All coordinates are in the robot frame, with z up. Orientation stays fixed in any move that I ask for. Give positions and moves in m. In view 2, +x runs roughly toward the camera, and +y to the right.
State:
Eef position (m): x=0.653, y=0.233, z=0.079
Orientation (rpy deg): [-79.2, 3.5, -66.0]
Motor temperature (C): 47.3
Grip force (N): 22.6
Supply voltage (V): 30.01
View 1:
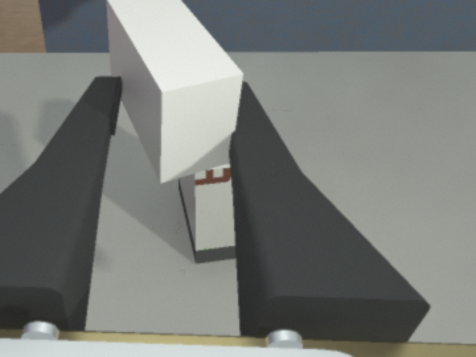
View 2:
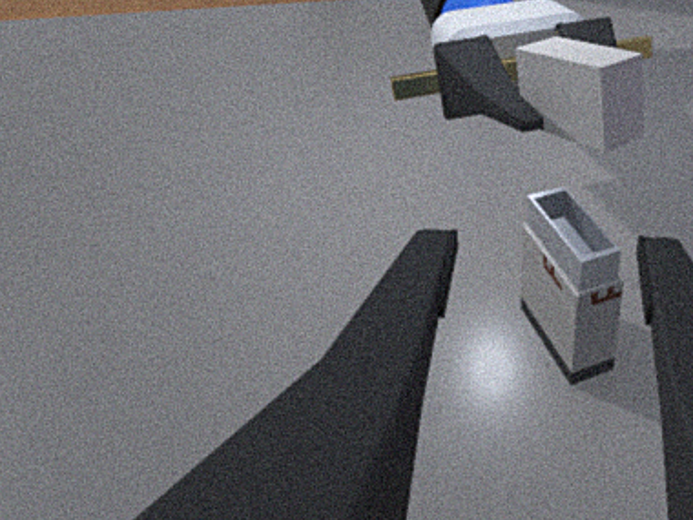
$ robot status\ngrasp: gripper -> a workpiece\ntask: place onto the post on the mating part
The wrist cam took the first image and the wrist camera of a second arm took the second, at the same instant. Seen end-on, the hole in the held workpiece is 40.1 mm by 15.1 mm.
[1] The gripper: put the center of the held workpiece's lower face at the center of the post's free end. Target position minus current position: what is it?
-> x=0.036, y=0.000, z=-0.014
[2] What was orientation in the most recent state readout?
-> [-79.2, 3.5, -66.0]
